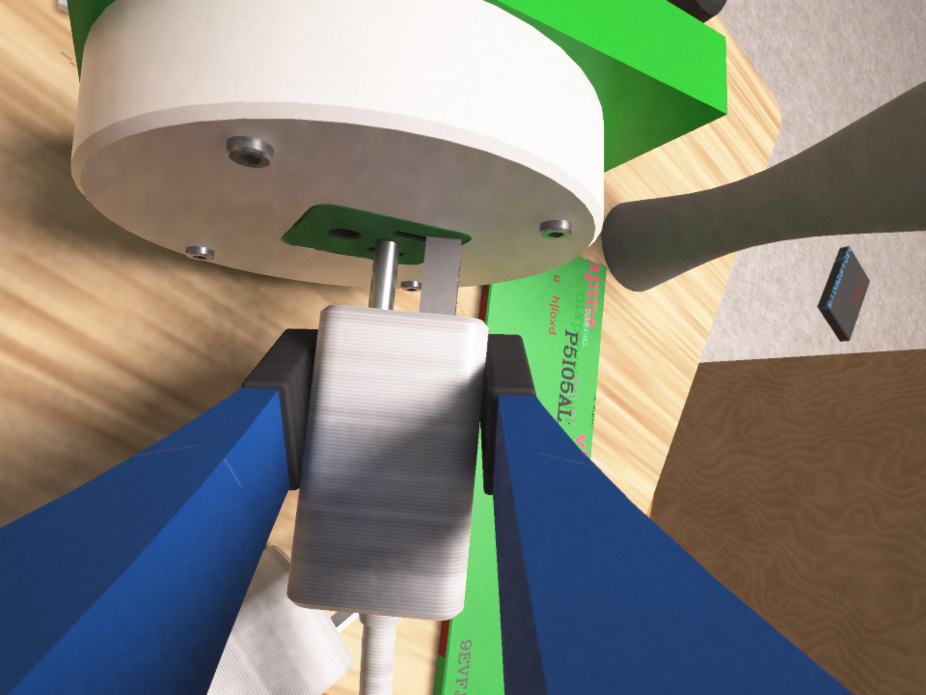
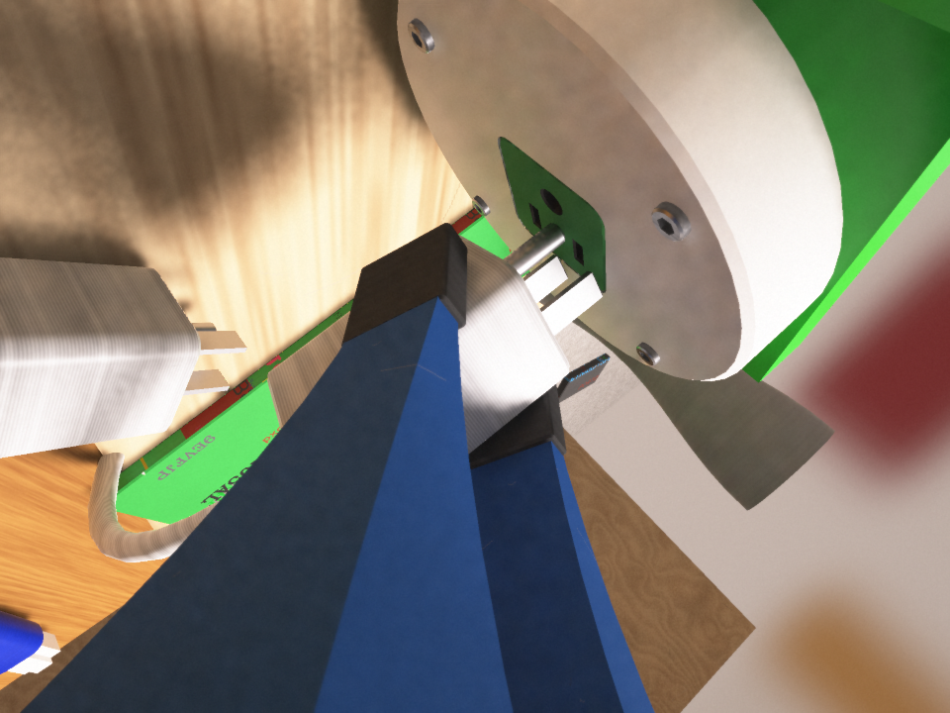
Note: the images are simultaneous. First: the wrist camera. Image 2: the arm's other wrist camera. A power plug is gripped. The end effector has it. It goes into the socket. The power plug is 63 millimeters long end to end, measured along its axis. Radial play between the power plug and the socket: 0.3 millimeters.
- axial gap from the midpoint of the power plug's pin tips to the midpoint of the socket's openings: 0.6 mm
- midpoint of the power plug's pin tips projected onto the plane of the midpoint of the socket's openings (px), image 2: (571, 252)
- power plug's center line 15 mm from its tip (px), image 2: (512, 299)
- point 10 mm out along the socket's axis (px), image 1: (371, 291)
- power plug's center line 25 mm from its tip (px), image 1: (405, 374)
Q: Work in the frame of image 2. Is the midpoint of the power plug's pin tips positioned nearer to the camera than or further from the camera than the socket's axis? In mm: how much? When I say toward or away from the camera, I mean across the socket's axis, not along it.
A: 4.6 mm further
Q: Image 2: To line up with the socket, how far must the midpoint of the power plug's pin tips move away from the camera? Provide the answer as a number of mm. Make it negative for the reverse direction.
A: -4.6
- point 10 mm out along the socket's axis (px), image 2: (516, 253)
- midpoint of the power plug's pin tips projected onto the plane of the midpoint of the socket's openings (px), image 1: (418, 241)
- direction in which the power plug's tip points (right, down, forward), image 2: [0.78, -0.62, 0.10]
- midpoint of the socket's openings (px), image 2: (554, 220)
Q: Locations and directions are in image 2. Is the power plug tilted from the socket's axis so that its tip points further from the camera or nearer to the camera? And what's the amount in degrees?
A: 1° further
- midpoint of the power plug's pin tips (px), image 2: (569, 254)
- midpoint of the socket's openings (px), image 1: (374, 240)
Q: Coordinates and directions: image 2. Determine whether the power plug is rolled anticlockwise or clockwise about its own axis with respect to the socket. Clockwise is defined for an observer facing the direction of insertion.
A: anticlockwise
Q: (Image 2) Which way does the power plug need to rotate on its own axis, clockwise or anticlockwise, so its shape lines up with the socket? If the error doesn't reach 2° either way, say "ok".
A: clockwise
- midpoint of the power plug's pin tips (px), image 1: (418, 244)
